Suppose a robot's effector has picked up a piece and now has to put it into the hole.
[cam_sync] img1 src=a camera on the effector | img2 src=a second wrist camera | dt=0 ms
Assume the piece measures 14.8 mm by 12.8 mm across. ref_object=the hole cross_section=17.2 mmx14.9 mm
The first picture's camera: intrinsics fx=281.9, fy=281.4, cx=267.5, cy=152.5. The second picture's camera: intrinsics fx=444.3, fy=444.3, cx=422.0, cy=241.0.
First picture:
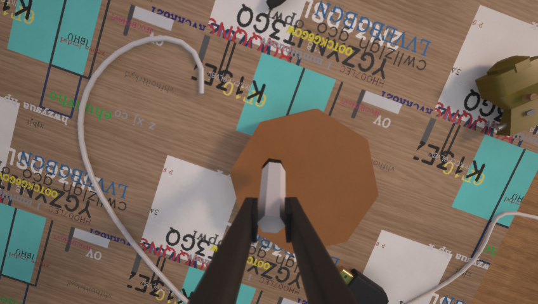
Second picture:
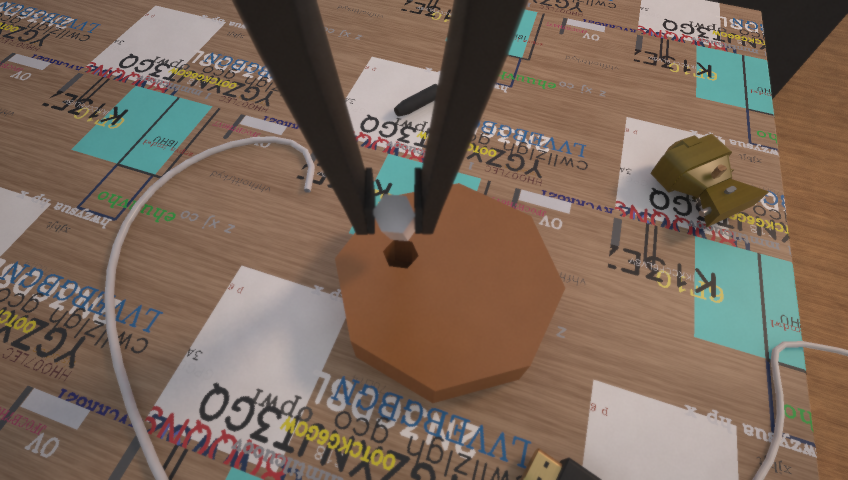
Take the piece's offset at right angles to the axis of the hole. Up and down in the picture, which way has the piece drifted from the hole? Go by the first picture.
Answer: Up

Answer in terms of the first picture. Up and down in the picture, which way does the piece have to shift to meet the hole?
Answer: Down

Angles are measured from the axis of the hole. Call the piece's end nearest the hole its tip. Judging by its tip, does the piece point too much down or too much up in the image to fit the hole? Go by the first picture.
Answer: up

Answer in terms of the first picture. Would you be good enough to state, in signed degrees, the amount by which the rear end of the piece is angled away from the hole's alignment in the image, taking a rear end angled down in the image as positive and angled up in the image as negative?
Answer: +28°

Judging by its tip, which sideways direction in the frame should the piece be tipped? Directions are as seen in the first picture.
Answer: Left

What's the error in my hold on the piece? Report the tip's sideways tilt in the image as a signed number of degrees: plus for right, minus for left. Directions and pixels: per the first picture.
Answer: 2°
